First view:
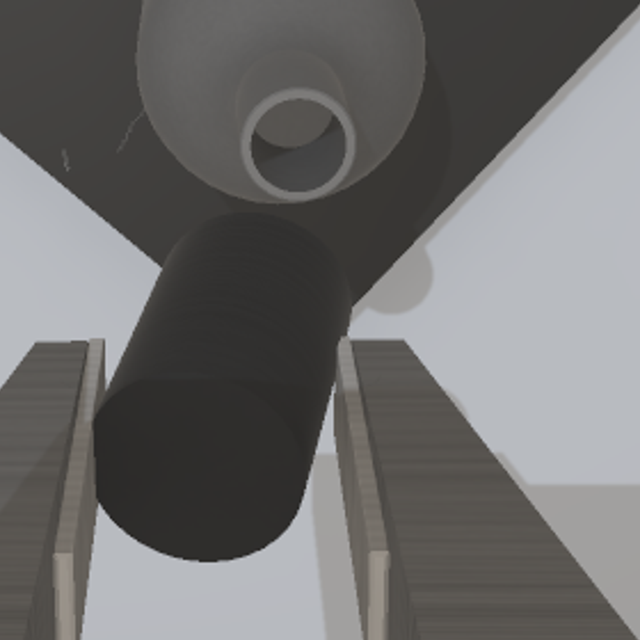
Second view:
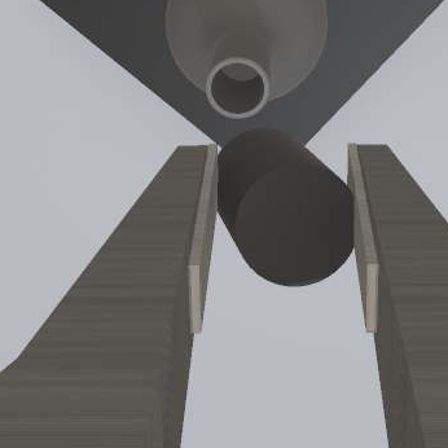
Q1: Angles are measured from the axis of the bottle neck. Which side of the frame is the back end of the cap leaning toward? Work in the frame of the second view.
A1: Right
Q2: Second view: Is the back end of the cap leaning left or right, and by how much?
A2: Right, 10°
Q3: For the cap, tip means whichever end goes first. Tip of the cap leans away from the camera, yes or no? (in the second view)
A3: Yes
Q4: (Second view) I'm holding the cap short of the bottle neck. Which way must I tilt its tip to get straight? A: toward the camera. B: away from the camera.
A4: A
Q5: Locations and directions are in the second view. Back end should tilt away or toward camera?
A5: away
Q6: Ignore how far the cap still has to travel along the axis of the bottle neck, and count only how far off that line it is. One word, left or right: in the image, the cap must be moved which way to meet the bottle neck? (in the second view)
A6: left
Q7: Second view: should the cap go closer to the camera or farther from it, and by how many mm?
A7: farther from the camera, 1.8 mm
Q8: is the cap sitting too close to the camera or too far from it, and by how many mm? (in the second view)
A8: too close to the camera, 1.8 mm
